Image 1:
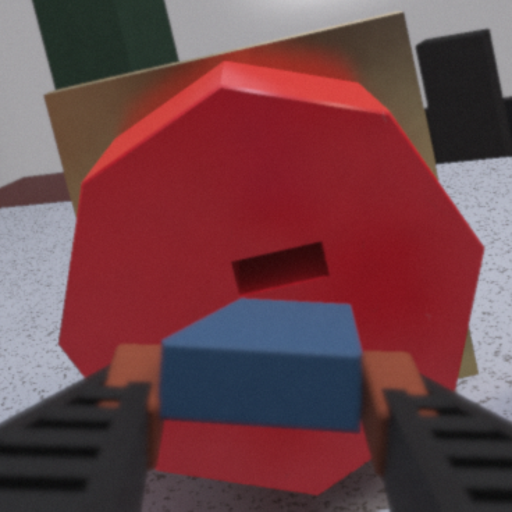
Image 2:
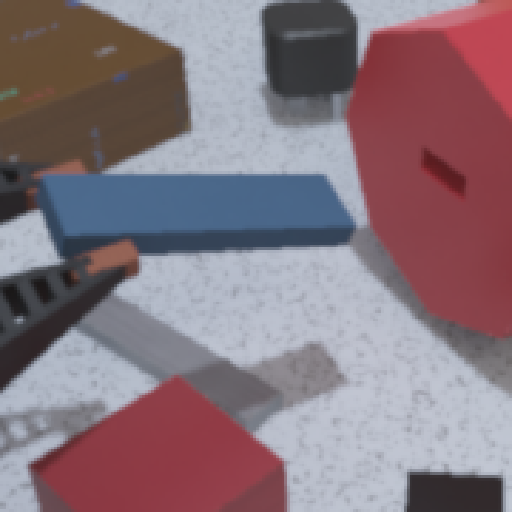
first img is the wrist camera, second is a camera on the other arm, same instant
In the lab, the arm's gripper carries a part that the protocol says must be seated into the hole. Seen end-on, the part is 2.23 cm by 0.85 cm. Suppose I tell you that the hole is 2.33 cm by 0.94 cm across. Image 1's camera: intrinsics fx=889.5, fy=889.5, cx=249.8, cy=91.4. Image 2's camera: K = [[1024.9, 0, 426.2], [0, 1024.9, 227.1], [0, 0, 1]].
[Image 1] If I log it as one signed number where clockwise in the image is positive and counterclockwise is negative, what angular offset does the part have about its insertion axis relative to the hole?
15°
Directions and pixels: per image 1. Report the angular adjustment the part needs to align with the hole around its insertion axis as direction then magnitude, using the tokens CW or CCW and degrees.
CCW 15
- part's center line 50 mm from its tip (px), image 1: (278, 350)
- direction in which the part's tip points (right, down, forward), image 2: [0.77, -0.03, 0.63]
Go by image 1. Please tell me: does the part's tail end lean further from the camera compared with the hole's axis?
no
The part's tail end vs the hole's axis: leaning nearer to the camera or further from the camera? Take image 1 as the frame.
nearer
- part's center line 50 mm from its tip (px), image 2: (181, 213)
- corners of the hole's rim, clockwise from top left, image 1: (230, 261), (322, 241), (330, 276), (239, 296)
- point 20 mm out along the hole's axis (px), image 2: (391, 192)
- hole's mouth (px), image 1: (280, 269)
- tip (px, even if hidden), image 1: (294, 322)
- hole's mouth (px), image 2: (443, 173)
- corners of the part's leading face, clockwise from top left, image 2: (326, 176), (357, 225), (347, 244), (317, 194)
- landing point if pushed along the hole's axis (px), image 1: (284, 259)
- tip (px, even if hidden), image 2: (337, 209)
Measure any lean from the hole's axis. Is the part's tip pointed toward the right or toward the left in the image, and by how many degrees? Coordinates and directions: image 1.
Toward the right, 4°
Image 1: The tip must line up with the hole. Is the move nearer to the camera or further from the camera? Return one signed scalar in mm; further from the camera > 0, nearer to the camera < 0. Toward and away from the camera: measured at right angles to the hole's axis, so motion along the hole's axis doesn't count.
2.4
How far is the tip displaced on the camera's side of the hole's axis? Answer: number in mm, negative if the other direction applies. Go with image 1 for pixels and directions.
2.4
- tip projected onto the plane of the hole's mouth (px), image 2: (446, 169)
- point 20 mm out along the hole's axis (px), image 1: (284, 297)
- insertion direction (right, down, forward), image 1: [-0.01, -0.13, 0.99]
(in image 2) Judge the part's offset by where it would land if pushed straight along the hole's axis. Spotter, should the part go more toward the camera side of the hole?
No
